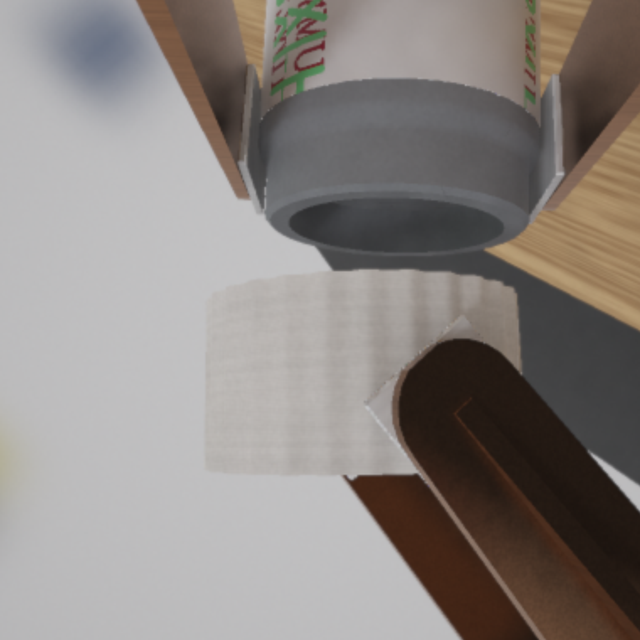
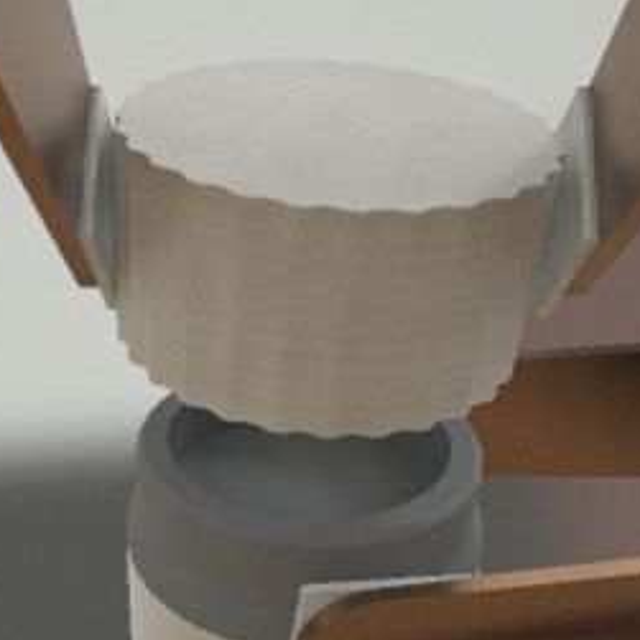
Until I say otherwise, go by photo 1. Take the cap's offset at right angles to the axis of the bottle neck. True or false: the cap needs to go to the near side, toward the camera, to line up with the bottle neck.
False
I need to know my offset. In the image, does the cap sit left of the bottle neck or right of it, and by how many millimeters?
Left of it, 5.3 mm
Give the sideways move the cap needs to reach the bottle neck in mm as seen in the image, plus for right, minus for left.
+5.3 mm
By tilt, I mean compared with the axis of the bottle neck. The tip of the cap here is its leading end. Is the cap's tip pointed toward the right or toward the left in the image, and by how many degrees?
Toward the left, 3°
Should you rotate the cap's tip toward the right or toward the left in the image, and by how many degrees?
Toward the right, 3°
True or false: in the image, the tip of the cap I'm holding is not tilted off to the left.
False
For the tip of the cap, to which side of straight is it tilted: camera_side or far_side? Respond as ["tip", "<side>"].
["tip", "far_side"]
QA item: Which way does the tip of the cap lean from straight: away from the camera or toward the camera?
The tip leans 2° away from the camera.
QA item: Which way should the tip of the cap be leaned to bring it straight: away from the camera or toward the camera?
The tip should be leaned 2° toward the camera.
